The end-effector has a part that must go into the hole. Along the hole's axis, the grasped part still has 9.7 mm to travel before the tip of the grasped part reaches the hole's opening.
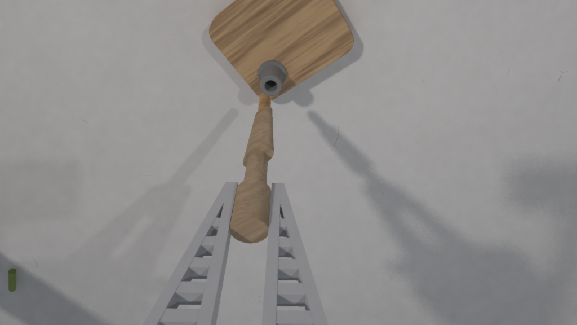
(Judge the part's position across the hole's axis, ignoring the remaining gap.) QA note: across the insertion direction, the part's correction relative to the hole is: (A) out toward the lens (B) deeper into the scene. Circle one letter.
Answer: A
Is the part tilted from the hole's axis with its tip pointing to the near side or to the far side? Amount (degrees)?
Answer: 0°
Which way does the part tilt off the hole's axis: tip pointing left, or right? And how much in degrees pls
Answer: 0°
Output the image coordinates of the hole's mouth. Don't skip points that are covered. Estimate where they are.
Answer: (270,86)
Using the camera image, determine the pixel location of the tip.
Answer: (265,99)
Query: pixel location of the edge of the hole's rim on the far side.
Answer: (270,92)
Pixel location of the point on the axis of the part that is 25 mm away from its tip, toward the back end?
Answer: (261,127)
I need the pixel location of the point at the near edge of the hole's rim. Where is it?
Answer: (271,80)
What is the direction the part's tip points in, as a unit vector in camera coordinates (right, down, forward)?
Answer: [0.01, -0.62, 0.78]
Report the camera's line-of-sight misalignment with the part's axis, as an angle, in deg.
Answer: 29°
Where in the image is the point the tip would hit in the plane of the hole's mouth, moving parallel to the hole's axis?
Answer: (266,90)
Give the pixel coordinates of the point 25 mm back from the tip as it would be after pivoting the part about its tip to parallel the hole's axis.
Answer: (261,127)
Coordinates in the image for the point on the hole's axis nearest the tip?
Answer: (269,95)
